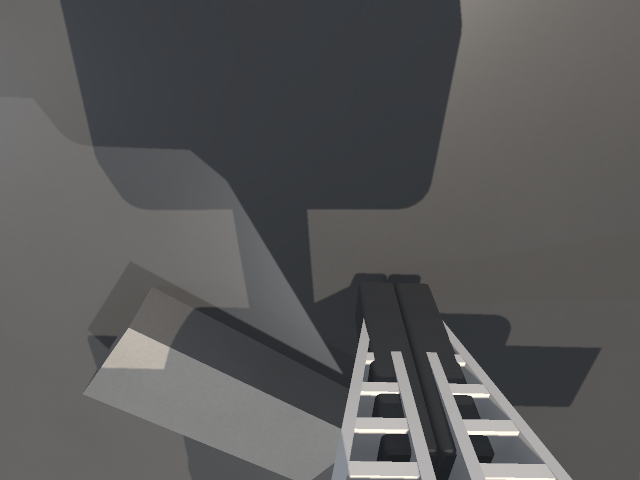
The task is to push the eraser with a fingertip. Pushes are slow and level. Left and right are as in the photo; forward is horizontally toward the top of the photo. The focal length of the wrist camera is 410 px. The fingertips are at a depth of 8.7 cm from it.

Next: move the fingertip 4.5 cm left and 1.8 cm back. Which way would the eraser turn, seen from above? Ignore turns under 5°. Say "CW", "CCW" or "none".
CCW
